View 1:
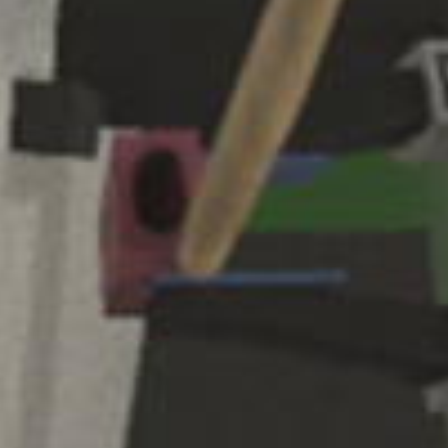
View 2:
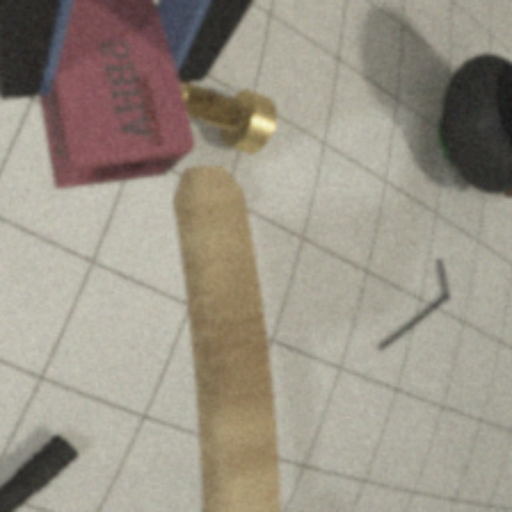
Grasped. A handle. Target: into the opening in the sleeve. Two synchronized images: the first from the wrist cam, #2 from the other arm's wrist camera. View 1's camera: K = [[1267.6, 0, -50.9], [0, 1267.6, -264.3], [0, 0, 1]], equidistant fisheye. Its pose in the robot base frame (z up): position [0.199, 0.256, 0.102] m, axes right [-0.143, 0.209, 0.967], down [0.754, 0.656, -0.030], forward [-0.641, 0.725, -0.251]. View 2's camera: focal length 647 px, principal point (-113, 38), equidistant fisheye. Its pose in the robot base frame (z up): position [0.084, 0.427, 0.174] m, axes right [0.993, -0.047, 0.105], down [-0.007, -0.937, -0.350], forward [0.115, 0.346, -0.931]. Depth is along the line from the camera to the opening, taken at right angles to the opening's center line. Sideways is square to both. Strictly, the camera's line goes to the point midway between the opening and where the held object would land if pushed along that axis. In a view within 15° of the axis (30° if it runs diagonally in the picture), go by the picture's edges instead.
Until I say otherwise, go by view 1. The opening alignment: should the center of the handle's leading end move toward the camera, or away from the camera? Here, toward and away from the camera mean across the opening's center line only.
Away
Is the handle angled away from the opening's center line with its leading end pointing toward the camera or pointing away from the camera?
Toward
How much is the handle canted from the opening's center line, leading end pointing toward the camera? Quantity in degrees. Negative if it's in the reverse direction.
4
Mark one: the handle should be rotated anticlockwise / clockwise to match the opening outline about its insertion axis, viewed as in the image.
anticlockwise
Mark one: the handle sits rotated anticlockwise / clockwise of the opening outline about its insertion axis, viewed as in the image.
clockwise
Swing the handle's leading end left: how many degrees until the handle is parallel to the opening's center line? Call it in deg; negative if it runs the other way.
-1
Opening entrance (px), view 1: (159, 188)
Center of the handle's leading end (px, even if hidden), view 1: (199, 248)
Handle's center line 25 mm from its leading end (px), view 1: (231, 178)
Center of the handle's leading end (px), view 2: (204, 170)
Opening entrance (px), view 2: (123, 170)
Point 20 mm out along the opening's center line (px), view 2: (146, 298)
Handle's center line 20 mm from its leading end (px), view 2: (225, 301)
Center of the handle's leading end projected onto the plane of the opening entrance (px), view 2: (199, 151)
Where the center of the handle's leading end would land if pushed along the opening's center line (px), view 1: (197, 254)
